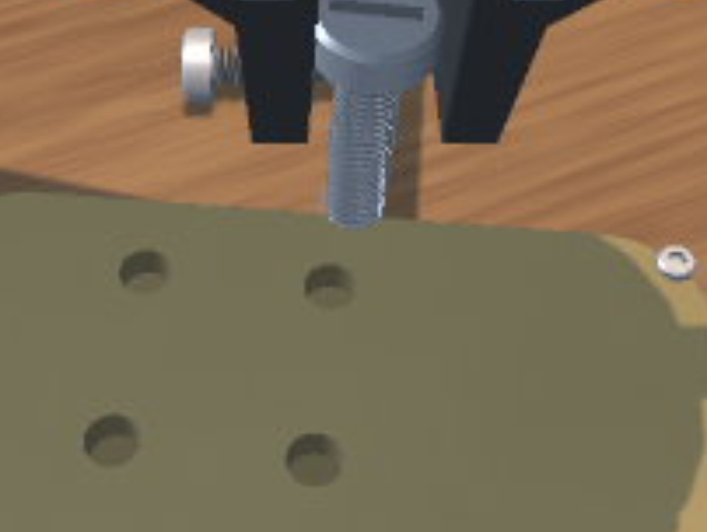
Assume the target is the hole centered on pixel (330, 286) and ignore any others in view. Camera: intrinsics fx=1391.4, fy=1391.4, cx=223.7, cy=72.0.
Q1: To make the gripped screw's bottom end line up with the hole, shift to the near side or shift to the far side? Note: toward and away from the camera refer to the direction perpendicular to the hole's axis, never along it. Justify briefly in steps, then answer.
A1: Lower end at x=353, y=206, hole at x=330, y=286
Gap along the axis ≈ 38.9 mm
Pushed straight in, it lands at x=347, y=362
Its miss has a component of 75.6 px to the near side
Scale that way ≈ 5.6 px/mm
Offset = 75.6 / 5.6 = 13.5 mm
Answer: far side
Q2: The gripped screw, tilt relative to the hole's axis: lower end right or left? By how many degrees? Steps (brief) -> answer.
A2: Lower end at x=353, y=206
30 mm back along its center line: x=372, y=48
If it were straight, that would be at x=358, y=47
The difference has a component of 13.5 px right
At about 8.85 px/mm, that's 13.5 / 8.85 = 1.5 mm
Its rear end leans asin(1.5 / 30) = 3° that way, so its lower end points left
Answer: left, 3°
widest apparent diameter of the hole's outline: 53 px
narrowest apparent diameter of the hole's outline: 44 px
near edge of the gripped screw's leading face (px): x=352, y=230
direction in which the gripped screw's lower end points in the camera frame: [0.00, 0.67, 0.74]
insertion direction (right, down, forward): [0.05, 0.67, 0.74]
